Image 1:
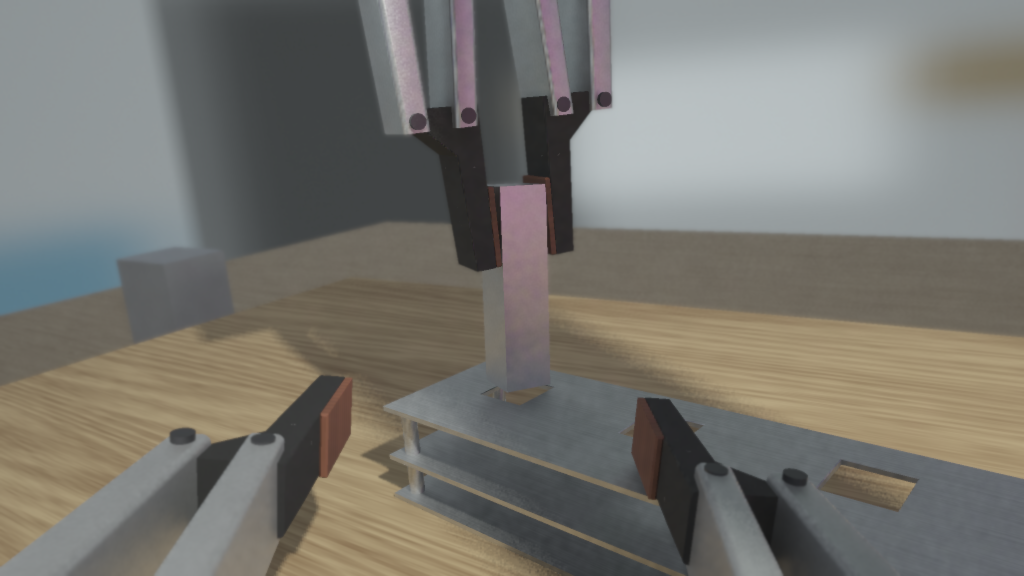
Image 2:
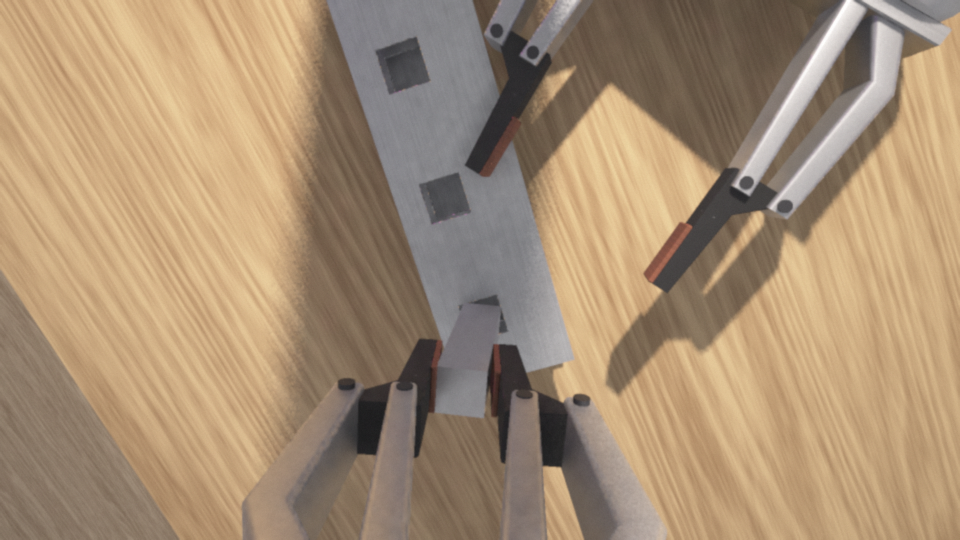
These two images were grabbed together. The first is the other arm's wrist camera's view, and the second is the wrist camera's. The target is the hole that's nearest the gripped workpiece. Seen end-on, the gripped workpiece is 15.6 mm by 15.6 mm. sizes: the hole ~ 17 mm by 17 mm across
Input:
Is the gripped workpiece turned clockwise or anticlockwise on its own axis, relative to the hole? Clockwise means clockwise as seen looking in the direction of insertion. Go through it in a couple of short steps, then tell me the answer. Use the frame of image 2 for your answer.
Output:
Across its tip, its midline runs from [463, 320] to [499, 323]
Matched to the hole, that would run from [463, 326] to [498, 317]
So it's rolled about 21° clockwise
Final answer: Clockwise
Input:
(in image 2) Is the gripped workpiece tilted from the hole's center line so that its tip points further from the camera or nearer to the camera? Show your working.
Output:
Tip at [481, 321]
50 mm back along its center line: [466, 372]
If it were straight, that would be at [476, 369]
The difference has a component of 3.9 px further from the camera
At about 2.8 px/mm, that's 3.9 / 2.8 = 1.4 mm
Its tail end leans asin(1.4 / 50) = 2° that way, so its tip points nearer to the camera
Final answer: Nearer
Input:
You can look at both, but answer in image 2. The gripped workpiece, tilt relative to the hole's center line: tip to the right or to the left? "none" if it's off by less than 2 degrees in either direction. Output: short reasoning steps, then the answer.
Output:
Tip at [481, 321]
50 mm back along its center line: [466, 372]
If it were straight, that would be at [476, 369]
The difference has a component of 9.6 px to the left
At about 3.0 px/mm, that's 9.6 / 3.0 = 3.2 mm
Its tail end leans asin(3.2 / 50) = 4° that way, so its tip points to the right
Final answer: Right
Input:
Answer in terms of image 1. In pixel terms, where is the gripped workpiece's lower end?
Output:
[517, 381]
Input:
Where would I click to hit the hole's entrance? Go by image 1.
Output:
[517, 390]
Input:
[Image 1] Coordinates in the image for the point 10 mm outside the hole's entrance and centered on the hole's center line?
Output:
[515, 361]
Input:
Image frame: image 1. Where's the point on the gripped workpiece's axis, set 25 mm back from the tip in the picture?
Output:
[515, 307]
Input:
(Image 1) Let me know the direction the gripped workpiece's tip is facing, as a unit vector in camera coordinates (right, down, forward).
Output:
[0.03, 0.98, 0.19]
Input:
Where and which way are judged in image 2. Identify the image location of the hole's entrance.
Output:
[483, 318]
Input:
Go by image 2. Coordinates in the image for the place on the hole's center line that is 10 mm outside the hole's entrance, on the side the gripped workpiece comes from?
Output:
[482, 326]
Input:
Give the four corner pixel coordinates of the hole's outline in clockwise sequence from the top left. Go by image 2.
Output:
[458, 305], [496, 294], [507, 331], [470, 341]
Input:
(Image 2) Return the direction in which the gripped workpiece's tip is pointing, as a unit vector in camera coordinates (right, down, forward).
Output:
[0.10, -0.24, 0.97]
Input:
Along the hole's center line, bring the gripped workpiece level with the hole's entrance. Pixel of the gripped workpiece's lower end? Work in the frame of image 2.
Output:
[481, 320]
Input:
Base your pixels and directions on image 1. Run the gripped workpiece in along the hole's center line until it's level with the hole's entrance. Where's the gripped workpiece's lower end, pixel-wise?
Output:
[518, 389]
